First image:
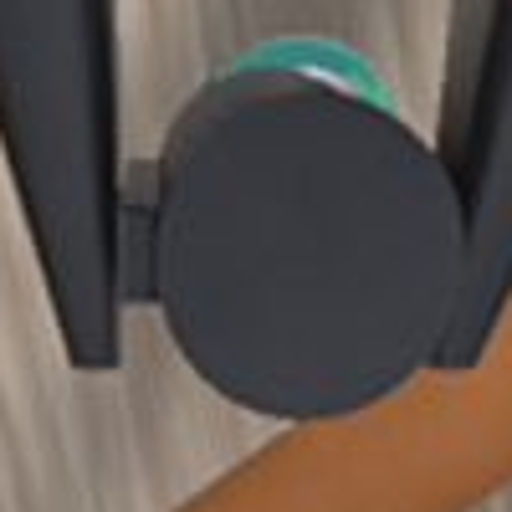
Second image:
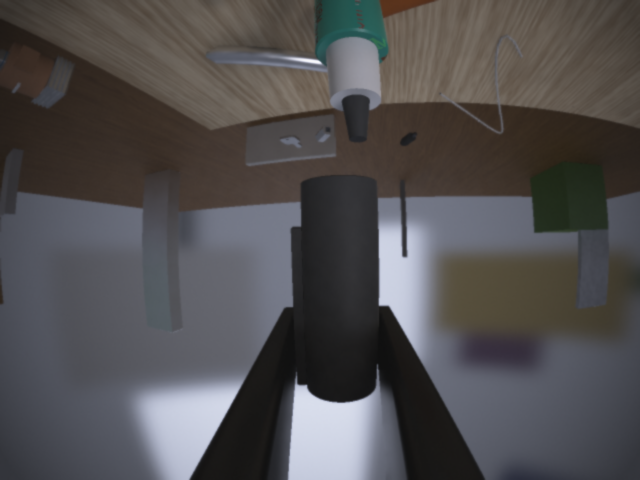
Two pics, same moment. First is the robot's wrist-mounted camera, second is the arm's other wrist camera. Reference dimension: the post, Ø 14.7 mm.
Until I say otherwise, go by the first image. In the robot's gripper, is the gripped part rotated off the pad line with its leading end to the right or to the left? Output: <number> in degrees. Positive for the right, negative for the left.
0

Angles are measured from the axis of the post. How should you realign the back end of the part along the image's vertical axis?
Tilt it up

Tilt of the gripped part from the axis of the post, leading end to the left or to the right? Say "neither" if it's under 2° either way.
neither

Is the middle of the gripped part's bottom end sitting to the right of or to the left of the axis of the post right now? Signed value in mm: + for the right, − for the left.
-5.1

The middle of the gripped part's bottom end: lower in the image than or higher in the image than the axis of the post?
Lower

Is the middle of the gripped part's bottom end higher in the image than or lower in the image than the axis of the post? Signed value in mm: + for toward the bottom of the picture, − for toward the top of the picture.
2.4
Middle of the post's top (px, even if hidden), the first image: (316, 154)
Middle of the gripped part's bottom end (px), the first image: (264, 188)
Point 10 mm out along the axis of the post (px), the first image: (324, 157)
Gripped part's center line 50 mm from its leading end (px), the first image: (305, 256)
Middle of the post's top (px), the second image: (358, 139)
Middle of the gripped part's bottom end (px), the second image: (338, 182)
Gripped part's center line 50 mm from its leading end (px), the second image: (341, 374)
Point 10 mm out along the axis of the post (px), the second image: (359, 178)
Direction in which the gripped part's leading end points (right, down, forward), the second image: [-0.02, -1.00, -0.02]
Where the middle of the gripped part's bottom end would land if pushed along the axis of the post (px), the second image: (337, 143)
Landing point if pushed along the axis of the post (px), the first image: (259, 183)
